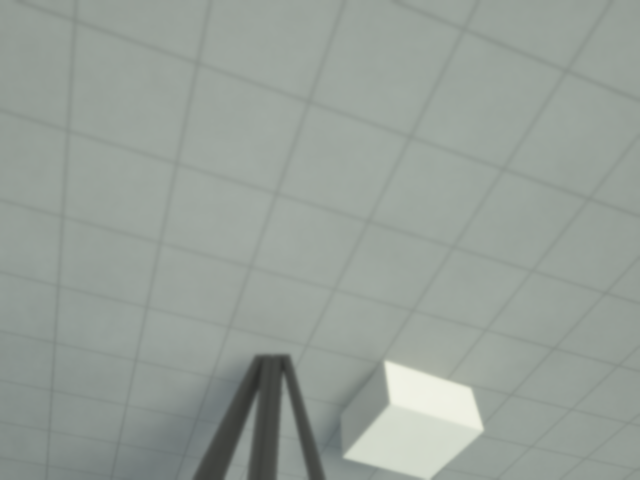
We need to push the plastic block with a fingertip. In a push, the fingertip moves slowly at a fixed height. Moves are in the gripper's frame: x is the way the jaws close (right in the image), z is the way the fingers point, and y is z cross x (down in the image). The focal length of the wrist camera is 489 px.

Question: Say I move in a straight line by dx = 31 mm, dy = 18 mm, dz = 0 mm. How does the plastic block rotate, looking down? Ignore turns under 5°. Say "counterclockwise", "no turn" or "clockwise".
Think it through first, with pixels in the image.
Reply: The push goes from (273, 362) to (424, 415).
In the image, it goes mostly right.
The center of mass is at (407, 422).
The push's line passes above the center of mass.
Pushing right, above the center of mass, turns it clockwise.
Answer: clockwise
